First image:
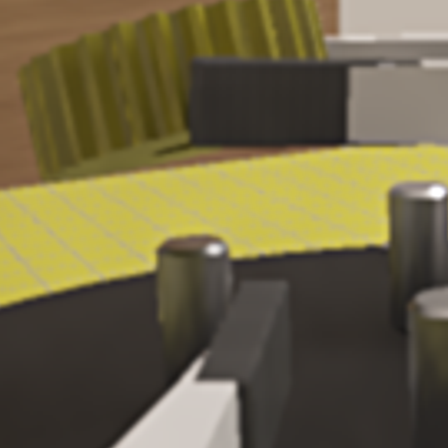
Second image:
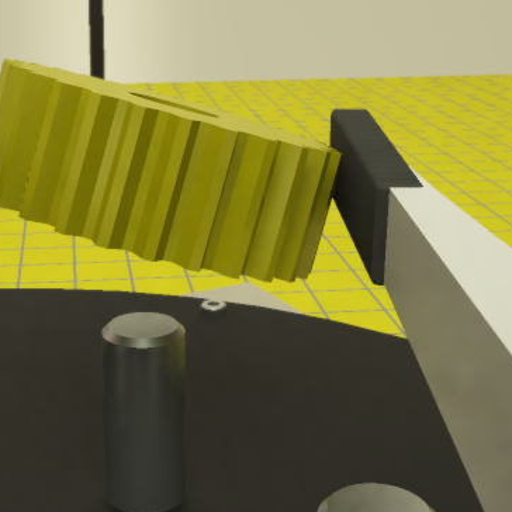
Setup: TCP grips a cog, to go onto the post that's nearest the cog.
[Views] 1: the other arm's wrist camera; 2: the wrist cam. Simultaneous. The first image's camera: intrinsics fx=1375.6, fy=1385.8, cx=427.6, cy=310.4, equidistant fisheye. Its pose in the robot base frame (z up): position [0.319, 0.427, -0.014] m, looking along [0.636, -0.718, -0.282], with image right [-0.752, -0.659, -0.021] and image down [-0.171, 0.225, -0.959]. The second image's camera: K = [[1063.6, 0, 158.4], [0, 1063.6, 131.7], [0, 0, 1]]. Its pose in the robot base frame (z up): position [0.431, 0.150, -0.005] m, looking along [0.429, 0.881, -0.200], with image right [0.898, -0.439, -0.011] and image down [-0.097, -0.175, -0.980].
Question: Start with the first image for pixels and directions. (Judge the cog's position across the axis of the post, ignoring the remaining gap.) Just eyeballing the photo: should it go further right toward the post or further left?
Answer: It should go further left.
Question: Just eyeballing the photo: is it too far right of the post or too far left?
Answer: It's too far right.
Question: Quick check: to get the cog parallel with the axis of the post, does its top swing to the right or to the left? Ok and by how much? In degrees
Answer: 10° right
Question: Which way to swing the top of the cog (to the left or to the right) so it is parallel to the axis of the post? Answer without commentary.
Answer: right
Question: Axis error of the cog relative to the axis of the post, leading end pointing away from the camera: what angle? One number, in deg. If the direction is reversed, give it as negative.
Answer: -14
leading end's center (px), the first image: (191, 145)
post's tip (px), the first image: (191, 241)
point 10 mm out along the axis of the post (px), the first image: (188, 182)
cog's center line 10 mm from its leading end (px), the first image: (177, 86)
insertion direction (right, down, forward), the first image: [0.02, 0.96, 0.28]
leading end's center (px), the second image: (141, 223)
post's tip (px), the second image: (143, 324)
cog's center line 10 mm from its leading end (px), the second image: (159, 158)
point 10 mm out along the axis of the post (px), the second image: (142, 261)
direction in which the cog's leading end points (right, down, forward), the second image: [-0.26, 0.96, 0.08]
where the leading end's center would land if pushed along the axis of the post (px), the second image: (143, 327)
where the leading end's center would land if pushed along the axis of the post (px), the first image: (197, 240)
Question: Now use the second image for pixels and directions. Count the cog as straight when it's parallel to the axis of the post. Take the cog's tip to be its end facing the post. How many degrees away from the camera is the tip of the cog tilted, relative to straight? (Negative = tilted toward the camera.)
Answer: -7°
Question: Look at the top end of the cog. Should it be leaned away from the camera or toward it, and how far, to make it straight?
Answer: Toward the camera, 7 degrees
